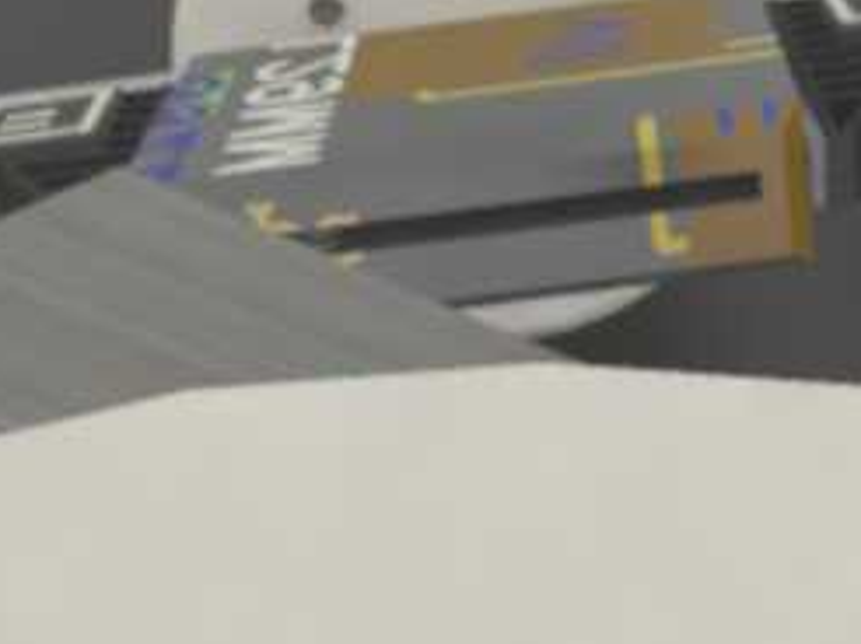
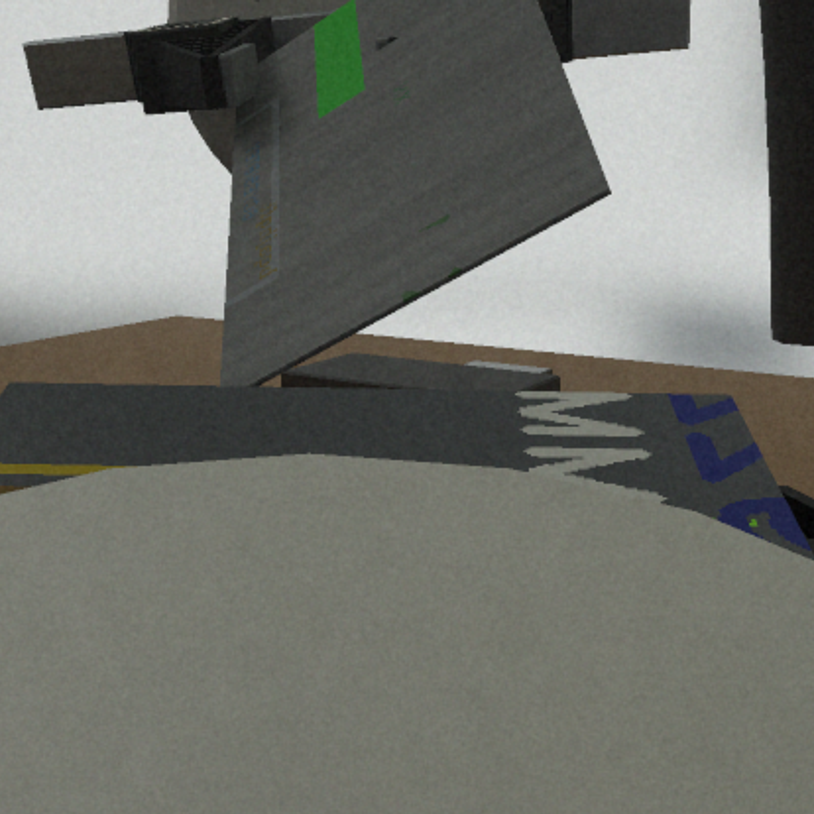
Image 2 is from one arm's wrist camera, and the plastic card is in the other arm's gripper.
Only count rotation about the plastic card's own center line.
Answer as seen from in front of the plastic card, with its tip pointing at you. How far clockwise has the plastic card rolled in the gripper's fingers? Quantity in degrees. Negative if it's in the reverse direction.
-24.8
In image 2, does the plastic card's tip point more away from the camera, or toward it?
toward
